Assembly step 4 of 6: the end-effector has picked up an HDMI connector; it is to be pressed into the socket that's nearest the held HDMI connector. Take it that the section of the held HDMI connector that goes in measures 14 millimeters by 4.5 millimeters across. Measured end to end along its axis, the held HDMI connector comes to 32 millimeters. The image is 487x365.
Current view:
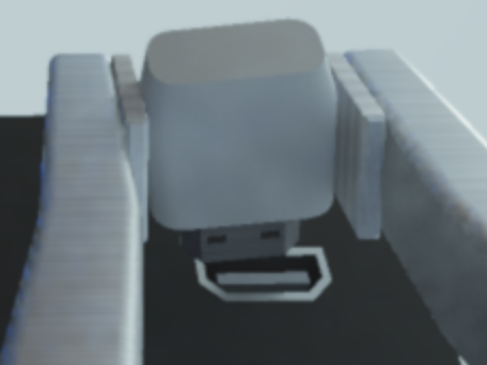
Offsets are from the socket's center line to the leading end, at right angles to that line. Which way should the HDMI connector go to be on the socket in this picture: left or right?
right

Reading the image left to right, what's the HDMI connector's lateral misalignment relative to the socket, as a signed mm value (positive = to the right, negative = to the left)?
-3.3 mm

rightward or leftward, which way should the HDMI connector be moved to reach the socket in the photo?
rightward

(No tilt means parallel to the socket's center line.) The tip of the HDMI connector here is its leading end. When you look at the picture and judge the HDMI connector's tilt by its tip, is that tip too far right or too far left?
The tip is too far right.

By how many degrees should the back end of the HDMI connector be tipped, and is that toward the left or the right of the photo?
6°, toward the right.

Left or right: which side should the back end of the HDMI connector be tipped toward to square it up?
Right

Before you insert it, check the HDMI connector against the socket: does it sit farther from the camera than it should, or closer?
Closer

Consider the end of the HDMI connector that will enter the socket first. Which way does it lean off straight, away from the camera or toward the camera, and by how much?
Away from the camera, 3°

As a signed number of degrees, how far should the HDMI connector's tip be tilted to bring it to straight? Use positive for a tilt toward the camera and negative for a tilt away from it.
+3°

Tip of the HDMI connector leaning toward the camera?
No
